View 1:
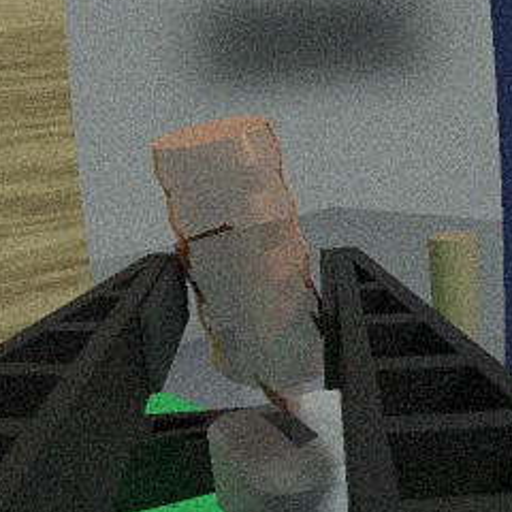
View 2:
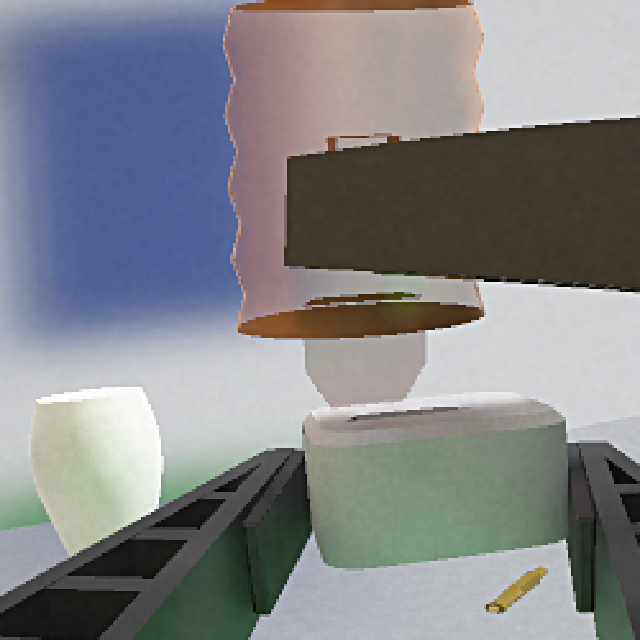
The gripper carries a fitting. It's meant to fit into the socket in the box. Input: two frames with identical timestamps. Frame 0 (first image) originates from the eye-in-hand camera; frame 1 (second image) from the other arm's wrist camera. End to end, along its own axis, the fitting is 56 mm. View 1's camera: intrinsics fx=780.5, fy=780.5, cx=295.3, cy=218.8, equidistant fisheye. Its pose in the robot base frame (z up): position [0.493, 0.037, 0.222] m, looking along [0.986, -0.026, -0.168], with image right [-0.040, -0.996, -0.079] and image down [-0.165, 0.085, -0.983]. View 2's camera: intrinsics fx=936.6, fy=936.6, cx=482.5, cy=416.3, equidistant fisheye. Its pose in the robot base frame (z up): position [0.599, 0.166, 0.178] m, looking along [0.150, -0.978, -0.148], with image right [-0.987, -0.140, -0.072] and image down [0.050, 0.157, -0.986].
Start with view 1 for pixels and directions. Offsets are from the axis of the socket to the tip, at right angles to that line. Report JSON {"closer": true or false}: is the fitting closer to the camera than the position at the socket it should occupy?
{"closer": false}

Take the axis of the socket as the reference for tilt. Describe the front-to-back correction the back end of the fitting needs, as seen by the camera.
Leaning away from the camera

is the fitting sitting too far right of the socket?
no

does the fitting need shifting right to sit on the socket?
yes

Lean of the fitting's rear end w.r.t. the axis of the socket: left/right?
left

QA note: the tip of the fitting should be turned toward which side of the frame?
Left

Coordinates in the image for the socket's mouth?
(291,426)

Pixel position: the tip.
(285,406)

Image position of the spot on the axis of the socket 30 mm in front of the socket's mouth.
(277,275)

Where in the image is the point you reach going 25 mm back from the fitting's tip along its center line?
(252,291)

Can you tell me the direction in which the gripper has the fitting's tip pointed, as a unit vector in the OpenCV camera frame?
[0.24, 0.94, 0.26]

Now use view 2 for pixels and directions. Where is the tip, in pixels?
(365,401)

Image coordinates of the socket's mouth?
(405,413)

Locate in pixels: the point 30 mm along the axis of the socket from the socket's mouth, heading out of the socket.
(391,202)

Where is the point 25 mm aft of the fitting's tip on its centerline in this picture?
(359,228)

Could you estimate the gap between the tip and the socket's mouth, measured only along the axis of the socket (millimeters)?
2

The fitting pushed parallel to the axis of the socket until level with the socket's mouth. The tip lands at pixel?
(366,415)

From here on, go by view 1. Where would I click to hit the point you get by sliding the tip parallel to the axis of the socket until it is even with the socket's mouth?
(286,414)

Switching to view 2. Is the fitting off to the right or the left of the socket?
It's off to the left.

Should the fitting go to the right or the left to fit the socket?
It should go to the right.

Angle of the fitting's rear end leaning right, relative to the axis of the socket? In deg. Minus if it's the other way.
2

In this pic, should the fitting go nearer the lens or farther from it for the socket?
Nearer

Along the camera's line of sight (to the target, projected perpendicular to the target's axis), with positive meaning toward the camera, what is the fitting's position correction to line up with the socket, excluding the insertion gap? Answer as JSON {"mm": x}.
{"mm": 1}
